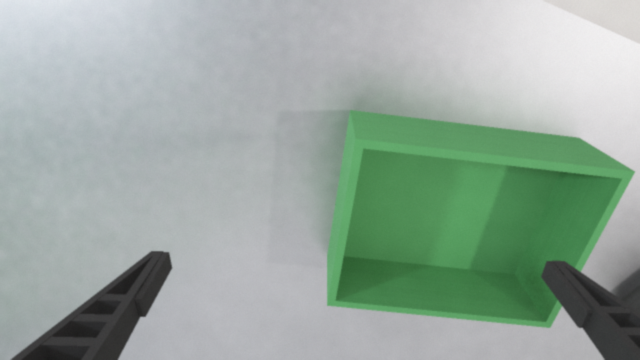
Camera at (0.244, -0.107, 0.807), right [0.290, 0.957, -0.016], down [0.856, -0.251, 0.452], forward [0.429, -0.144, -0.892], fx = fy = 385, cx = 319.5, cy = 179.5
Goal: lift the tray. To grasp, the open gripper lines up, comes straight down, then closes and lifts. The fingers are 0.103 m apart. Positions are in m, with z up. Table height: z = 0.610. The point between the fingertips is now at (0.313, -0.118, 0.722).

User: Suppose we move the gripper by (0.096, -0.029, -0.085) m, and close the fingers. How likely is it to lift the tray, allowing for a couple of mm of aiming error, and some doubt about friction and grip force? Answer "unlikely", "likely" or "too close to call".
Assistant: unlikely
